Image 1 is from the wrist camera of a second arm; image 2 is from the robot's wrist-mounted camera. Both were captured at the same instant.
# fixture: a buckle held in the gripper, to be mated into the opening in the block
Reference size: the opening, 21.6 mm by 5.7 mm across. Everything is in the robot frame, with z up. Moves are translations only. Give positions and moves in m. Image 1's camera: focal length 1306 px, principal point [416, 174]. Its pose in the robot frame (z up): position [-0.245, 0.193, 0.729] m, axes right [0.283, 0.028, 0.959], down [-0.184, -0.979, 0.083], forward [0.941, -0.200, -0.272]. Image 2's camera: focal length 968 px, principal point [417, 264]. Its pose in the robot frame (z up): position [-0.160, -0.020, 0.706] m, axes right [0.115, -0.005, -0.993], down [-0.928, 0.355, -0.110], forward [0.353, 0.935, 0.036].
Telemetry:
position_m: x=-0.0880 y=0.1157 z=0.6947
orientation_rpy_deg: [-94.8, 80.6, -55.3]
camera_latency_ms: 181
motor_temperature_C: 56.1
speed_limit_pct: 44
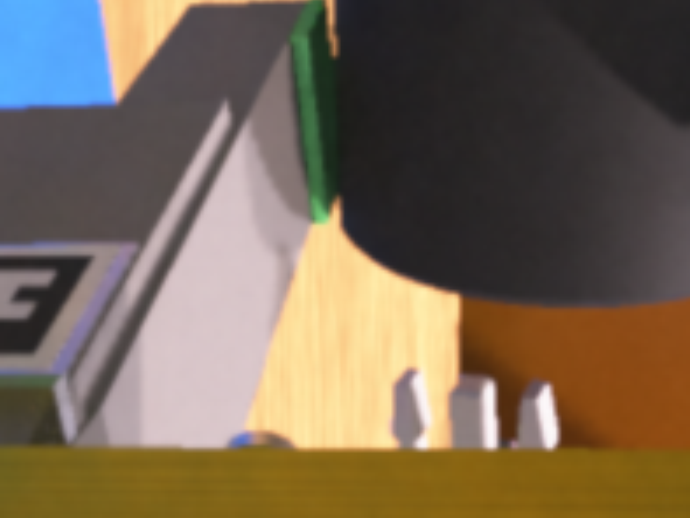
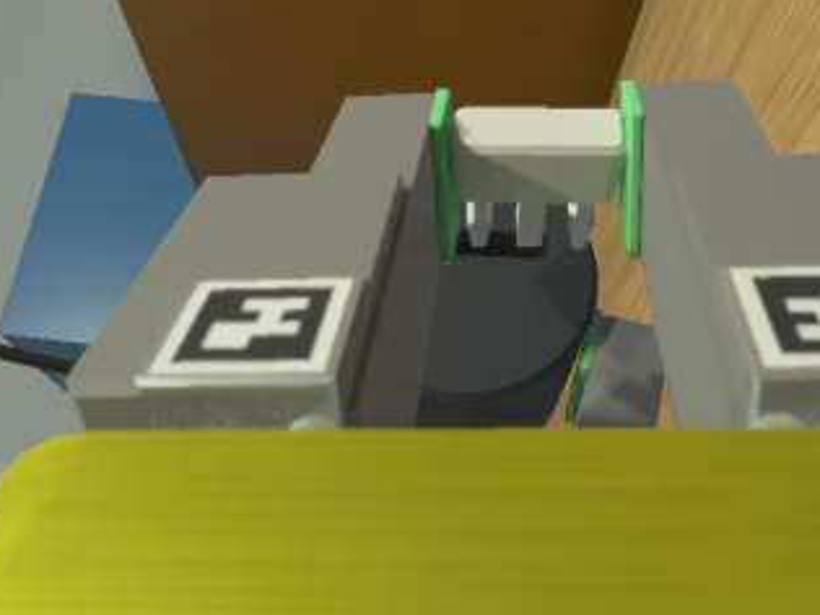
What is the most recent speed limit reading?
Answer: 44%
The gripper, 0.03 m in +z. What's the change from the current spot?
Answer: x=0.0000 y=0.0000 z=0.0300
